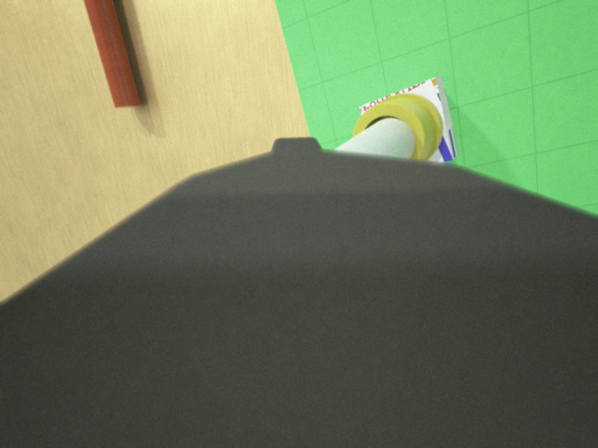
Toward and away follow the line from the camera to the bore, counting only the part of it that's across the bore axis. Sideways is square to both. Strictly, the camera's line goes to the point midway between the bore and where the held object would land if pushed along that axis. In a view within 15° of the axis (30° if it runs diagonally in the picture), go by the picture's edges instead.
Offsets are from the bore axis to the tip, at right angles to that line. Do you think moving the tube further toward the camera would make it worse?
Yes
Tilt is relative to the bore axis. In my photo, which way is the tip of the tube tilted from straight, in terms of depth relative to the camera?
Away from the camera
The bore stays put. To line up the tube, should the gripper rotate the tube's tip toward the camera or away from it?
Rotate the tip 4° toward the camera.
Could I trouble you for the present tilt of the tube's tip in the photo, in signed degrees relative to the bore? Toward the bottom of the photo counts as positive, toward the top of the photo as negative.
-4°
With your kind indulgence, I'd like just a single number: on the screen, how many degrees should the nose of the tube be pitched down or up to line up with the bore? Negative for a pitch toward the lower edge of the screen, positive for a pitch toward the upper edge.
-4°
